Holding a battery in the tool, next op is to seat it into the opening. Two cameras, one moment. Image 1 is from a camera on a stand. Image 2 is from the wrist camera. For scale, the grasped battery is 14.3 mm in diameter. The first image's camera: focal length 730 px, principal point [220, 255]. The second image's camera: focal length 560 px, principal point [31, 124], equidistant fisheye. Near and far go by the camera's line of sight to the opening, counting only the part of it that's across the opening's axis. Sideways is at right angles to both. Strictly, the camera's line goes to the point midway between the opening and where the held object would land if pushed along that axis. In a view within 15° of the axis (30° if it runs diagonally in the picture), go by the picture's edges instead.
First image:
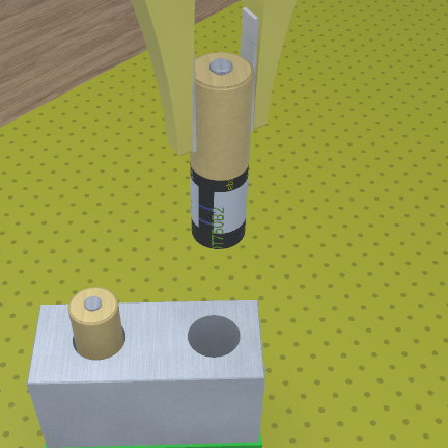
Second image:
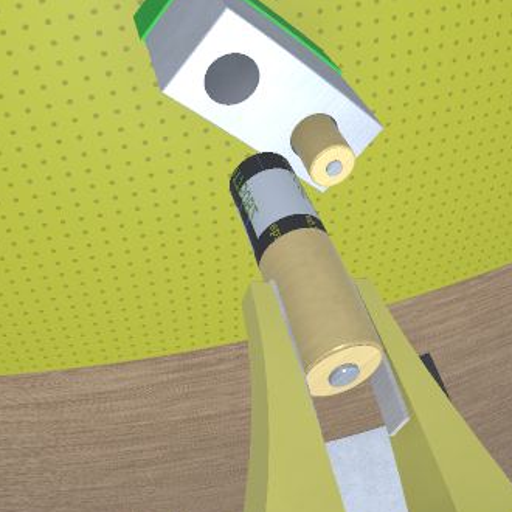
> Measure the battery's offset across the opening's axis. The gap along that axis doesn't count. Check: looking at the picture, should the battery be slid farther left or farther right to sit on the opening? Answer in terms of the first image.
Farther left

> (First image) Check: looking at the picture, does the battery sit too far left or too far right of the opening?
Too far right

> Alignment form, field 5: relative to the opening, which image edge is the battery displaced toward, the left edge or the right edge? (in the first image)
Right edge

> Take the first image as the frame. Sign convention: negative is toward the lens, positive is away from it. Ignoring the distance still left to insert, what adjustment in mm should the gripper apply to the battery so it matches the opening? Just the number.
-4.4

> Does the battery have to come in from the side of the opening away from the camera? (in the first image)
Yes

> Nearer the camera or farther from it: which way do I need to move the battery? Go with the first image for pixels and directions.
Nearer the camera.
